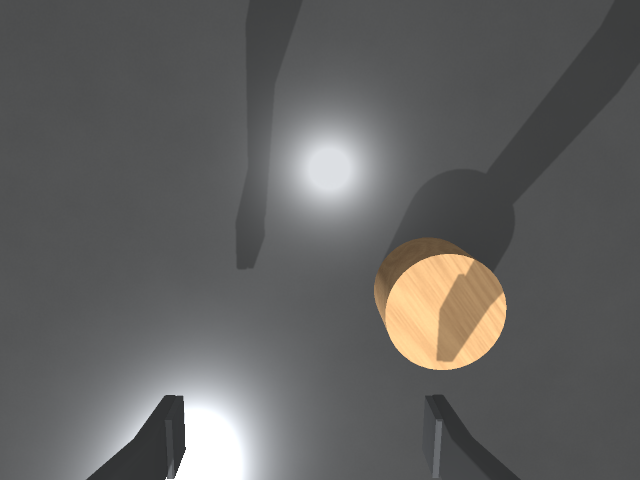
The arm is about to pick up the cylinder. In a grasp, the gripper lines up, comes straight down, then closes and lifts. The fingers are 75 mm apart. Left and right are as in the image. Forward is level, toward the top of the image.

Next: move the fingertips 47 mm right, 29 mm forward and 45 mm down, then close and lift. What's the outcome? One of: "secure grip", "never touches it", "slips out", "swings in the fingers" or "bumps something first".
secure grip

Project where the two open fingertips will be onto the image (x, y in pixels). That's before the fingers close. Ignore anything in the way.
(328, 292) and (518, 292)

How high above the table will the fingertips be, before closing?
8 mm

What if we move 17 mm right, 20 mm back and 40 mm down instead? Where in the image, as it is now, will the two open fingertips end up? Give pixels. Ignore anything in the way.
(255, 412) and (441, 411)

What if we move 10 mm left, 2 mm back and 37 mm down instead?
(181, 373) and (374, 373)

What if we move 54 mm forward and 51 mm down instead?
(208, 225) and (399, 227)

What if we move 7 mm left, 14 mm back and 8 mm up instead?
(157, 477) and (403, 476)
